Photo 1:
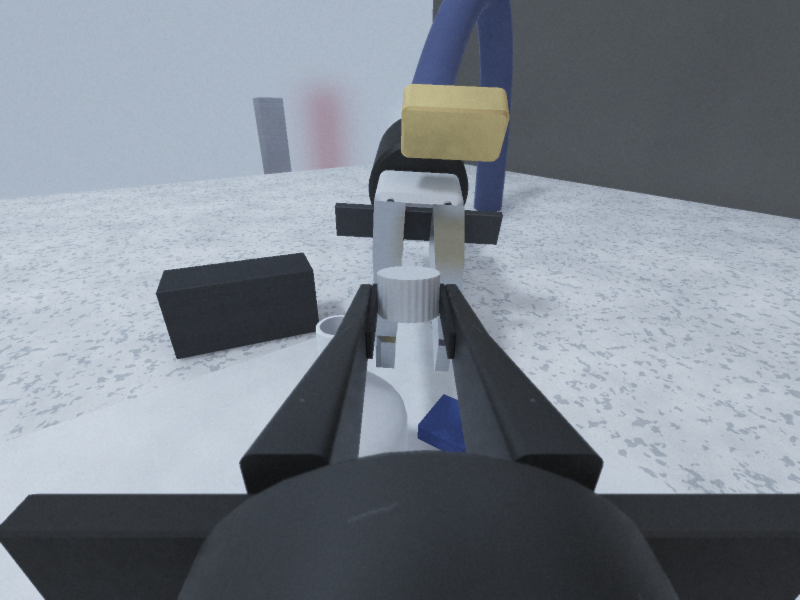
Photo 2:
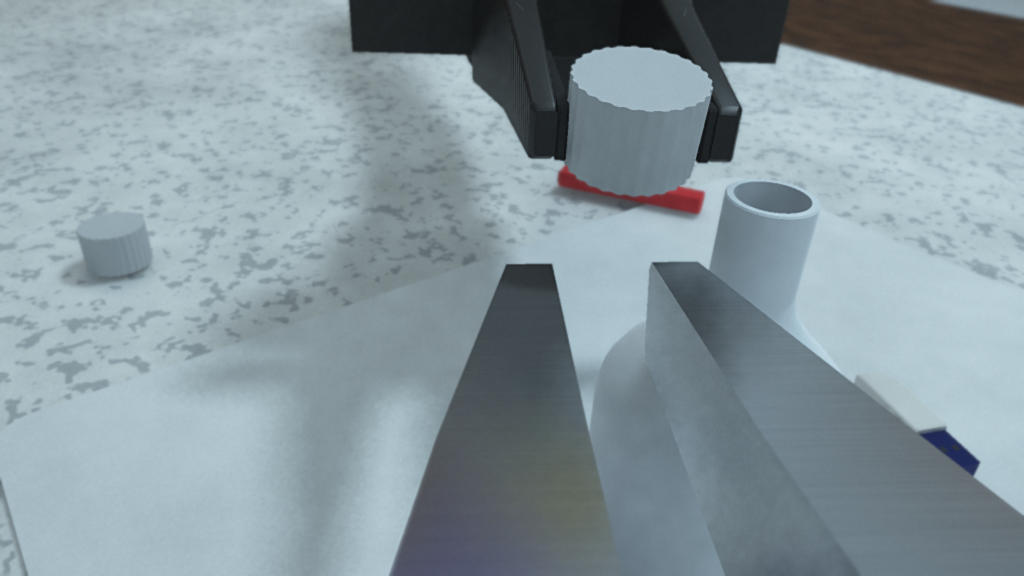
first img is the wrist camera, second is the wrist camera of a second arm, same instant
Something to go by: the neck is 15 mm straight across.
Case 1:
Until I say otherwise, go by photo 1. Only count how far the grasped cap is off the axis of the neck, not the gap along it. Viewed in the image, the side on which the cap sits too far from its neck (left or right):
Right

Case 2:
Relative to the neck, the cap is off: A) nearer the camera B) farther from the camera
A

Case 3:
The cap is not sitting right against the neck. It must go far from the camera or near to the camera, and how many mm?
Far from the camera, by 3.0 mm.

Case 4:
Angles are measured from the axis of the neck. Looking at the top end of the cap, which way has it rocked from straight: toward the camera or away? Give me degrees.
Away from the camera, 10°

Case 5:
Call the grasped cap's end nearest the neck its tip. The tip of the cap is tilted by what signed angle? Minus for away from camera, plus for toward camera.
+10°

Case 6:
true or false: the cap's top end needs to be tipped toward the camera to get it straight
true
